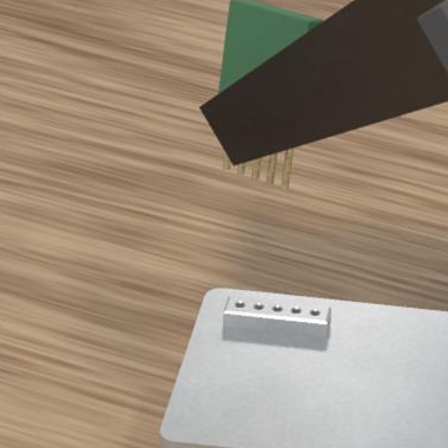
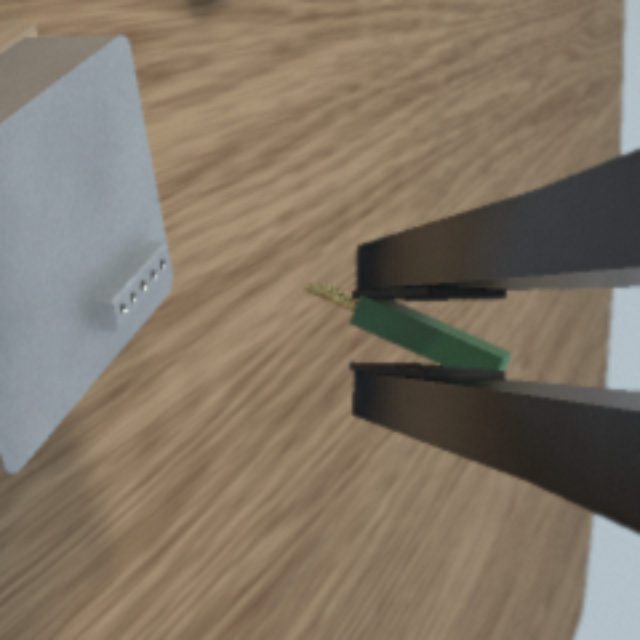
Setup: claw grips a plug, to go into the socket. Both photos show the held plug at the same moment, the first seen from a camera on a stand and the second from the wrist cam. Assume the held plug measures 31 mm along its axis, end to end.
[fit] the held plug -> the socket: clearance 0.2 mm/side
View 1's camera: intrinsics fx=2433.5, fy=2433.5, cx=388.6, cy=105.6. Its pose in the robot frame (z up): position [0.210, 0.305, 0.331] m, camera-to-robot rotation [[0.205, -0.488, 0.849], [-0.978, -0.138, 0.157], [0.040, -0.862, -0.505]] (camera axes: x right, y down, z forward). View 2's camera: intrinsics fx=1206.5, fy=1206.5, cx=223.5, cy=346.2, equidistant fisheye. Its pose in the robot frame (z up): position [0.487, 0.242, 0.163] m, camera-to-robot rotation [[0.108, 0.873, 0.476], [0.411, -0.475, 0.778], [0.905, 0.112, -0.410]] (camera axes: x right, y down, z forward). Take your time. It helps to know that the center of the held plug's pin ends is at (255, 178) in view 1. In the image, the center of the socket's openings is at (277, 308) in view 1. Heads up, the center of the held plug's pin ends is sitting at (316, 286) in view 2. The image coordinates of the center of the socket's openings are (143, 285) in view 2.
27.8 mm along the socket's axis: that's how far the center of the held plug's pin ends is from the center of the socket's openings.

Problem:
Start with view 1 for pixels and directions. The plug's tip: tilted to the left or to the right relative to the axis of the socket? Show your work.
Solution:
Tip at (255, 178)
30 mm back along its center line: (276, 14)
If it were straight, that would be at (257, 31)
The difference has a component of 18.8 px to the right
At about 5.74 px/mm, that's 18.8 / 5.74 = 3.3 mm
Its rear end leans asin(3.3 / 30) = 6° that way, so its tip points to the left
Answer: left
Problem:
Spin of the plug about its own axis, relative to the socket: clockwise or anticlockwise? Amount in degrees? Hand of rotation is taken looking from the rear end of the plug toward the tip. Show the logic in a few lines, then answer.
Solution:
Across its tip, its midline runs from (223, 167) to (287, 189)
Matched to the socket, that would run from (213, 172) to (297, 185)
So it's rolled about 33° clockwise
Answer: clockwise, 33°
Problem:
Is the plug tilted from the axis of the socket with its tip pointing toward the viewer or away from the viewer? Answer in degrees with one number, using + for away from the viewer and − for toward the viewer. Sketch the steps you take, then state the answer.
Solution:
If it were straight, the plug would be seen about 58° from end-on
It's seen about 76° from end-on
Its rear end leans 76 - 58 = 18° away from the viewer, so its tip points toward the viewer
Answer: -18
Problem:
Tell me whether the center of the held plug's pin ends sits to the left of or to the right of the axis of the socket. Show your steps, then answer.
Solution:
Tip at (255, 178), socket at (277, 308)
Gap along the axis ≈ 27.8 mm
Pushed straight in, it lands at (253, 306)
Its miss has a component of 24.3 px to the left
Scale that way ≈ 5.42 px/mm
Offset = 24.3 / 5.42 = 4.5 mm
Answer: left
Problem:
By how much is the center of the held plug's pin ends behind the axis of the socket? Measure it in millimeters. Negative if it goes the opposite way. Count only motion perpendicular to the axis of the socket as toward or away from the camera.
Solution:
+0.6
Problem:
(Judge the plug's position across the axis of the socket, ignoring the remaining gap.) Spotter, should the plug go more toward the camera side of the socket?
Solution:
Yes
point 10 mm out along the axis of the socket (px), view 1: (278, 263)
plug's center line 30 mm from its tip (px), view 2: (496, 366)
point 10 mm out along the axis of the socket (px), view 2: (199, 291)
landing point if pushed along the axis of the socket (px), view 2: (155, 271)
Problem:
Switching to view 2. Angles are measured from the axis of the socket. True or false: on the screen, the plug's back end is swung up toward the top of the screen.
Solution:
False
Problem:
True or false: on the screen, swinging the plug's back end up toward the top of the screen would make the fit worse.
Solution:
False
